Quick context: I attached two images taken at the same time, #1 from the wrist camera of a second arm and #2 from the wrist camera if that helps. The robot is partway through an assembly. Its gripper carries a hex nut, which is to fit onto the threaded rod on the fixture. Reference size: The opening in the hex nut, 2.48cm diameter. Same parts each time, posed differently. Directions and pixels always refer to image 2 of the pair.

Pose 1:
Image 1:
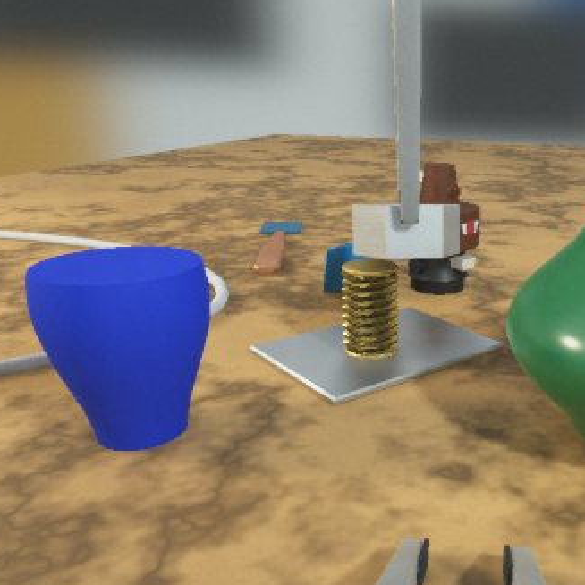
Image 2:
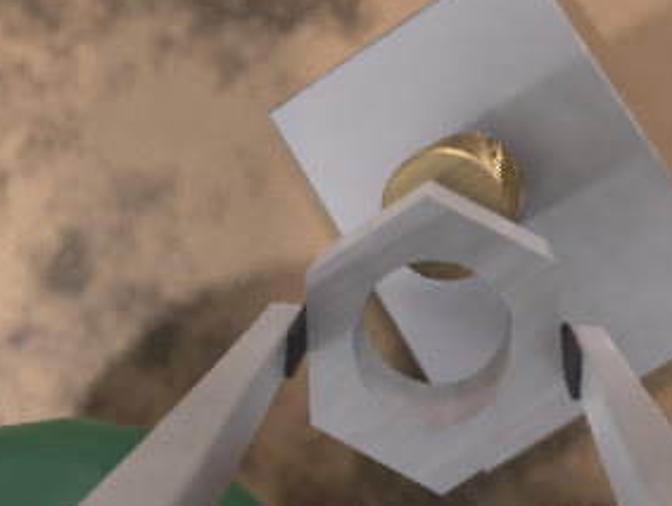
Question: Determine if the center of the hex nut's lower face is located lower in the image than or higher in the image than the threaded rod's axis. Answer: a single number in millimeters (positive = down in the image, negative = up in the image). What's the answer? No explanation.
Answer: 15.5
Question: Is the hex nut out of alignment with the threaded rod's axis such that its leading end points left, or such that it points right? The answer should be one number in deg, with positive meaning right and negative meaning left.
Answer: -8
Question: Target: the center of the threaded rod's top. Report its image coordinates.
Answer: (443, 214)

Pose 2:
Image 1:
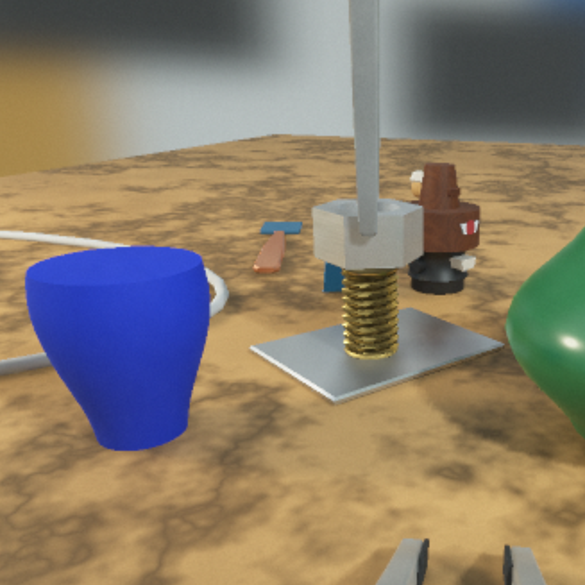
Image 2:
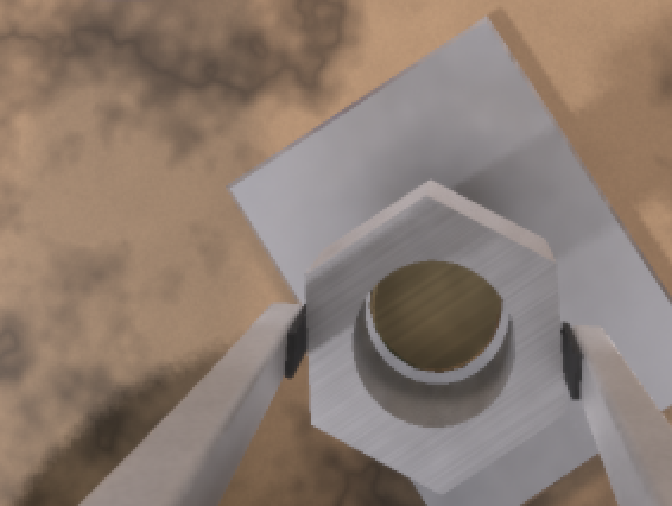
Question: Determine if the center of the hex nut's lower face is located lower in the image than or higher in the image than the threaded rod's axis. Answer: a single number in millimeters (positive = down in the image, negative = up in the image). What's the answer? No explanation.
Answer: -0.1
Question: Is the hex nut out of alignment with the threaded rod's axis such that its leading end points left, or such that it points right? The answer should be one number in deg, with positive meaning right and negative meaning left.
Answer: 0
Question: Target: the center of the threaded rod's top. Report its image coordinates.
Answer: (436, 305)
